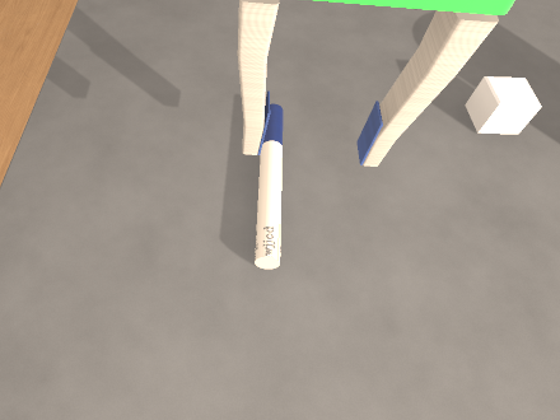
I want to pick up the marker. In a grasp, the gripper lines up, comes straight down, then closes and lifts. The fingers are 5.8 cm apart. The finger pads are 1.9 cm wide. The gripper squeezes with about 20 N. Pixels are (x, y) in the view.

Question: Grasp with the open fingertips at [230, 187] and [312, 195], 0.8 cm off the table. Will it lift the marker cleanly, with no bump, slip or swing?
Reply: Yes.
